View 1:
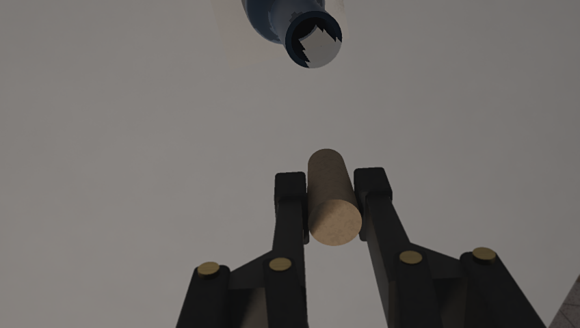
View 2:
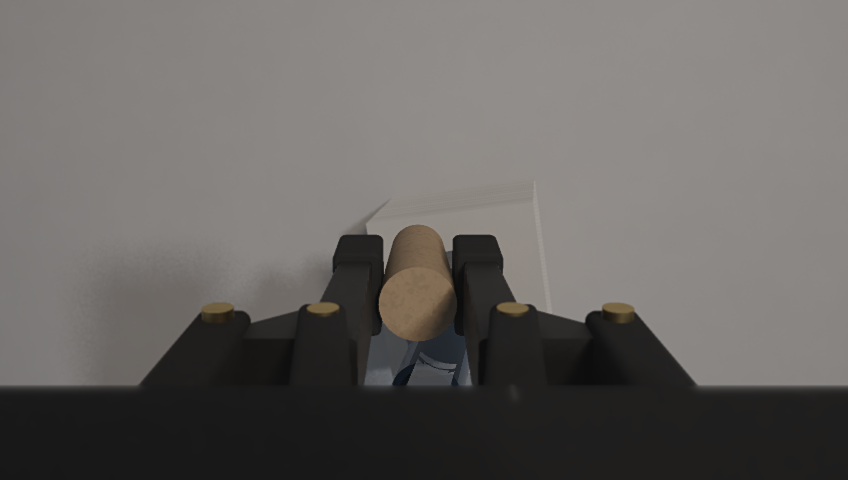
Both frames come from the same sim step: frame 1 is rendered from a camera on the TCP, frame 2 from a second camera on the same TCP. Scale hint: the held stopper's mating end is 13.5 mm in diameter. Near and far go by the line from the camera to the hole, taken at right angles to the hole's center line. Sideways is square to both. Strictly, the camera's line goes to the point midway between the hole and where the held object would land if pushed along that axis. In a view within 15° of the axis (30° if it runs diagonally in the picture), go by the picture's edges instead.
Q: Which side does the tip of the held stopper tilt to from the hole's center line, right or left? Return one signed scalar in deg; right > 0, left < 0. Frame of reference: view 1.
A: 7

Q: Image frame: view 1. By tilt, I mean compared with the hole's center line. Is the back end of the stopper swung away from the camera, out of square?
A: No

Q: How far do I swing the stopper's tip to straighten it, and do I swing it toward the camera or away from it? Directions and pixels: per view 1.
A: 6°, toward the camera

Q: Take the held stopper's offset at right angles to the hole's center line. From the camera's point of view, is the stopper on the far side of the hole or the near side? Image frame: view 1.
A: The far side

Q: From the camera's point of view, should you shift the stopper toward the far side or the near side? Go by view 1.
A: The near side
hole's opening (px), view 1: [313, 40]
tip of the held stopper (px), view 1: [326, 165]
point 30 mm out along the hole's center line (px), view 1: [336, 68]
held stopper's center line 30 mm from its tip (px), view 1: [333, 211]
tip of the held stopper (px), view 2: [417, 250]
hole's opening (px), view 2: [425, 396]
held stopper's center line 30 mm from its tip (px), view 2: [417, 293]
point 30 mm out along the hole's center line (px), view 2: [406, 454]
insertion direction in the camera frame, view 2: [0.15, -0.22, 0.97]
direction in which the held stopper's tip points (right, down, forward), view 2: [0.00, -0.26, 0.97]
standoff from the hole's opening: 8 mm
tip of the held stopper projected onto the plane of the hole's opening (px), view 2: [423, 241]
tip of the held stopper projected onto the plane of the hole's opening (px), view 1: [320, 154]
